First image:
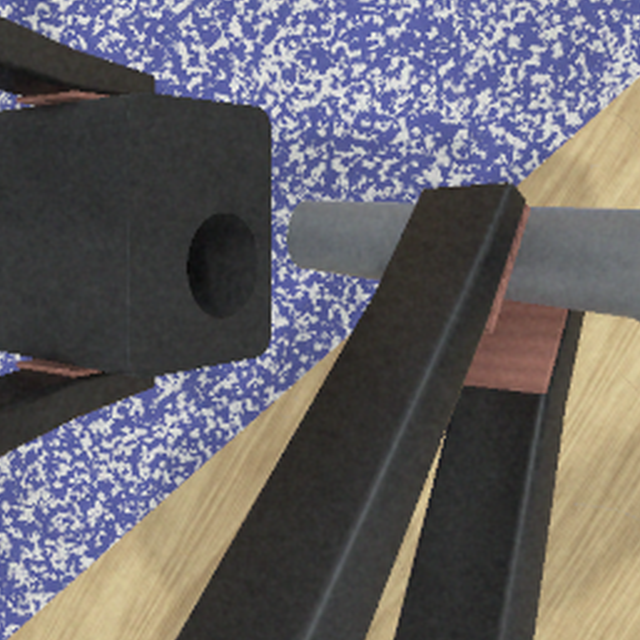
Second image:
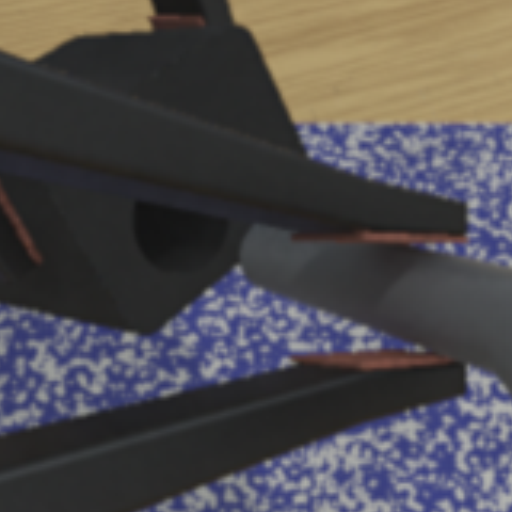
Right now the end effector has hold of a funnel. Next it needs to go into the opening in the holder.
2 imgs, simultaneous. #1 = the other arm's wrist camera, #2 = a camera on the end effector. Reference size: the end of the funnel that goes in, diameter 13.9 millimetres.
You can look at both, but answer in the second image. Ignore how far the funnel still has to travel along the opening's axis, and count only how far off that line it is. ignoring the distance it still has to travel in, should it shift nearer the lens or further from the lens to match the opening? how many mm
nearer the lens, 9.5 mm
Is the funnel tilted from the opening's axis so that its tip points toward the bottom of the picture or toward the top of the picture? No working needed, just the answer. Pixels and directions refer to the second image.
Up
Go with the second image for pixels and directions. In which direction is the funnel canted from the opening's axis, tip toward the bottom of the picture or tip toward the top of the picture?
Up
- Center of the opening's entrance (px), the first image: (224, 265)
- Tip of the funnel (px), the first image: (306, 234)
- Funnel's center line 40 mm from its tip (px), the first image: (561, 257)
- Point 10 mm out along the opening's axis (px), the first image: (272, 267)
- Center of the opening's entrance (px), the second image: (182, 218)
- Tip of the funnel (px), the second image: (270, 253)
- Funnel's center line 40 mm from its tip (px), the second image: (463, 308)
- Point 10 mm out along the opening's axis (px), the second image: (223, 223)
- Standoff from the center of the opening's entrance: 9.6 mm
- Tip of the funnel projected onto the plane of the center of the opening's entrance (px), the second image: (230, 248)
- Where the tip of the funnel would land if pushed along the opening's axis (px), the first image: (259, 233)
